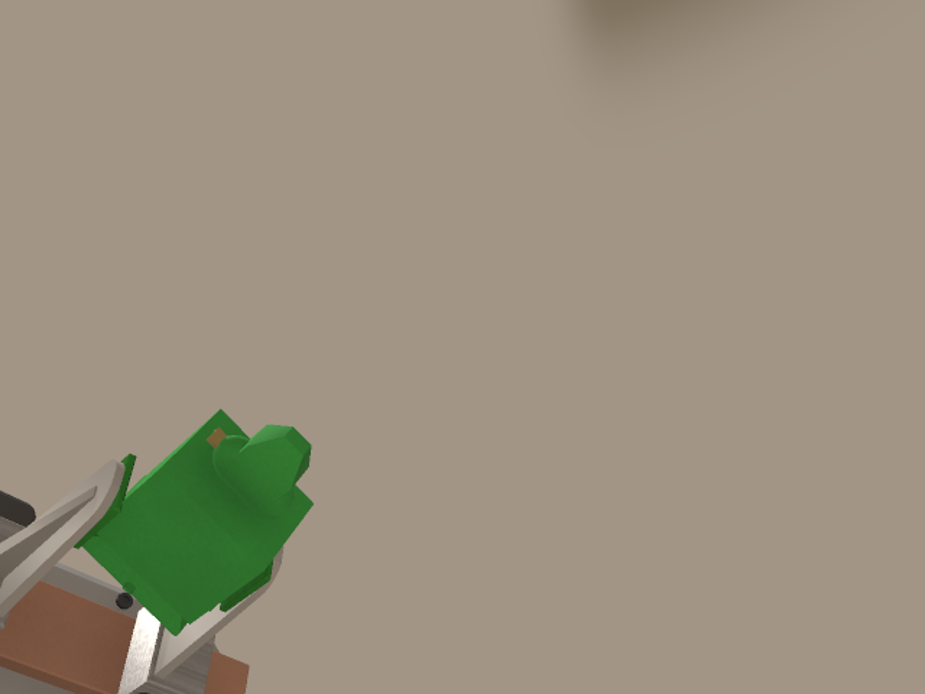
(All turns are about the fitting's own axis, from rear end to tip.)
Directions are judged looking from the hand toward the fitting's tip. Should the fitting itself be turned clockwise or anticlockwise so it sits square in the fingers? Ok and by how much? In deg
clockwise, 24 degrees
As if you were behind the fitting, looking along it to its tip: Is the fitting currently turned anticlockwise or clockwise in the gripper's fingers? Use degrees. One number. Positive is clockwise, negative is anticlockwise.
-24
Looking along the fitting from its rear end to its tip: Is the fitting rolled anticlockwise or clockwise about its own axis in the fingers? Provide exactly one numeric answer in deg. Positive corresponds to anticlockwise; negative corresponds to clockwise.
+24
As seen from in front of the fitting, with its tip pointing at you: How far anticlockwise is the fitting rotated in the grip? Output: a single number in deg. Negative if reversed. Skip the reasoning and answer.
-24
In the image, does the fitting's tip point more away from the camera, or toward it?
toward
